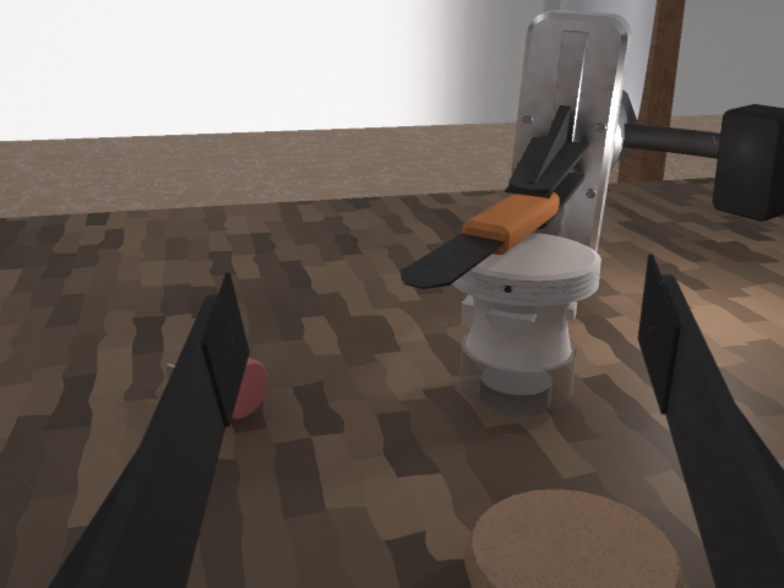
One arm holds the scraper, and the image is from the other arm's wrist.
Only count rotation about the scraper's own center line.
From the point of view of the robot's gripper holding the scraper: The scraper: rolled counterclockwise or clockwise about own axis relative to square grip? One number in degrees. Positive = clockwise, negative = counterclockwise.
0

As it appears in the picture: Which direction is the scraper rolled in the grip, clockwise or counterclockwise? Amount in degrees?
0°

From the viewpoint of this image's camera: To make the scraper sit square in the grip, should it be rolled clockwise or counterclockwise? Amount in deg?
0°
